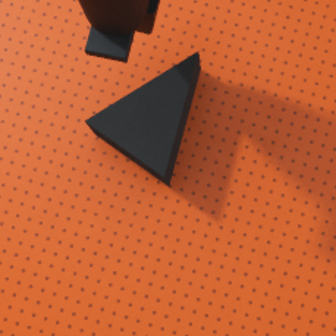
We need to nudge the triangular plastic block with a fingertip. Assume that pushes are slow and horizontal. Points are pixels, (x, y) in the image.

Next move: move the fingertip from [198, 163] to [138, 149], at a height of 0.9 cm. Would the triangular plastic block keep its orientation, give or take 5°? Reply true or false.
false
